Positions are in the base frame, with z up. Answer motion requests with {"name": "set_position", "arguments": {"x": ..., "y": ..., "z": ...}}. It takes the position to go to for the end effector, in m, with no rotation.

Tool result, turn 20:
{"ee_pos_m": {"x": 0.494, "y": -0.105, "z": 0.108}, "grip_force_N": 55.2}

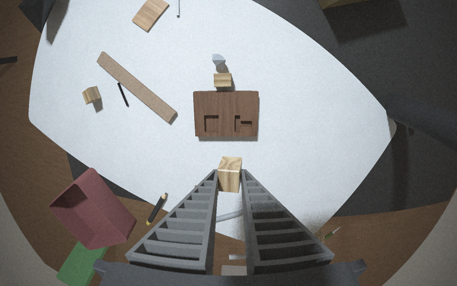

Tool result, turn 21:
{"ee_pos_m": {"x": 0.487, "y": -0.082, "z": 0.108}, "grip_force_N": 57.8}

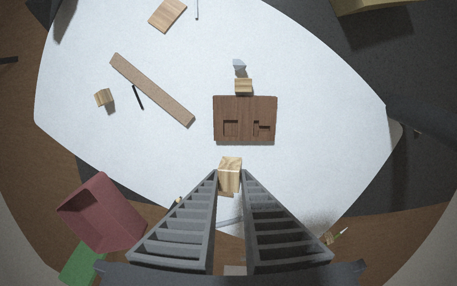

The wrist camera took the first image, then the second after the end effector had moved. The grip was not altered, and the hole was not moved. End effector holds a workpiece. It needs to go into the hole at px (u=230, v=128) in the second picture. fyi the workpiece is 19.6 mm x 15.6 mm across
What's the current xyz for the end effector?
{"x": 0.487, "y": -0.082, "z": 0.108}
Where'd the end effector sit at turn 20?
{"x": 0.494, "y": -0.105, "z": 0.108}
